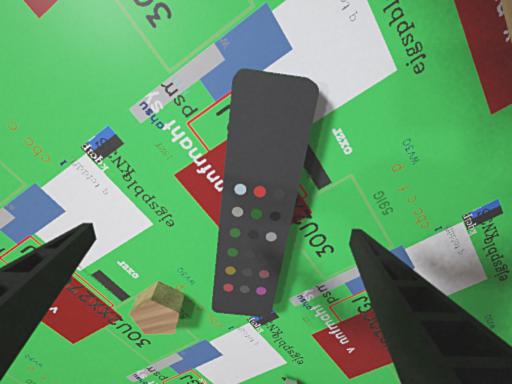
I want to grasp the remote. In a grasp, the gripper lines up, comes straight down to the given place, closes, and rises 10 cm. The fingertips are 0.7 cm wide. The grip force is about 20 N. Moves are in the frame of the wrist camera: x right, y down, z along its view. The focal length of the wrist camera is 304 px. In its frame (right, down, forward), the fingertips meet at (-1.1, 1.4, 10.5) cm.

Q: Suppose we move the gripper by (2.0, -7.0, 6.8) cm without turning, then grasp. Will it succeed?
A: Yes

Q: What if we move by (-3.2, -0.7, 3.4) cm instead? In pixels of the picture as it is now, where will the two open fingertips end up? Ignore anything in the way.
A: (64, 206) and (257, 211)

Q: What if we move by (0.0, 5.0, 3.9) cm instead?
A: (138, 326) and (324, 329)

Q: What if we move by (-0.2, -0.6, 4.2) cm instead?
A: (137, 206) and (319, 211)

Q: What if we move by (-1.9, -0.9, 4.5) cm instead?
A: (105, 200) and (283, 204)

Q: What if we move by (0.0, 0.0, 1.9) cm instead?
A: (119, 225) and (335, 229)

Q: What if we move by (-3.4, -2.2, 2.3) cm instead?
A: (42, 170) and (252, 175)

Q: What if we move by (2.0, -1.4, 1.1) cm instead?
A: (161, 191) and (393, 196)
